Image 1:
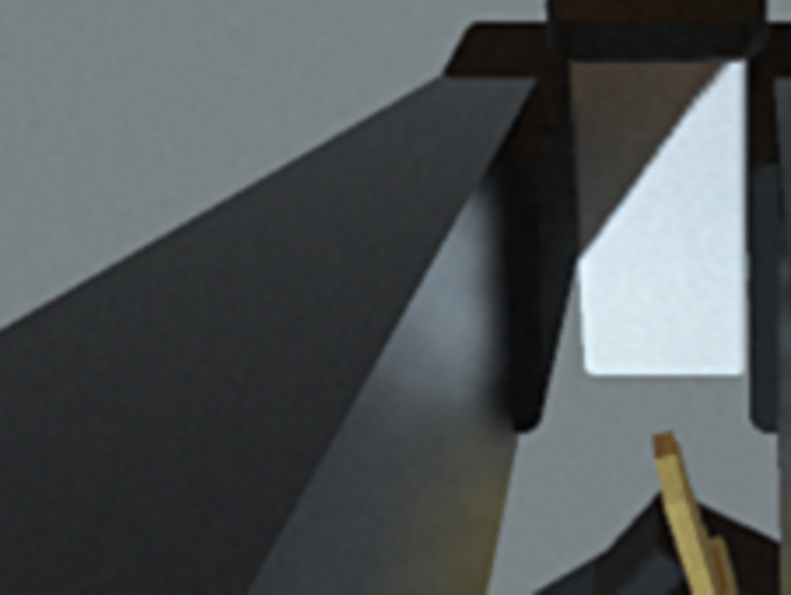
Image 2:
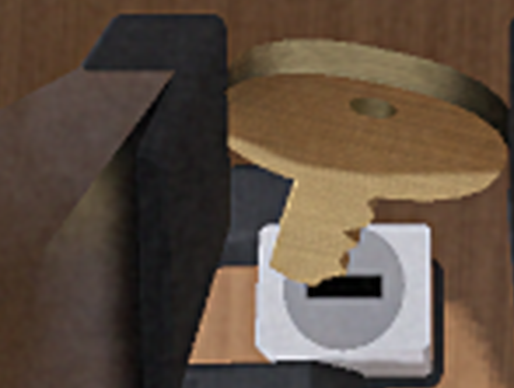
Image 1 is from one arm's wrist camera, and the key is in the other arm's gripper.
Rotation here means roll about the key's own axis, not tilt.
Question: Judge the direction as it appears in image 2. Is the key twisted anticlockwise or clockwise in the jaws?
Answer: Clockwise
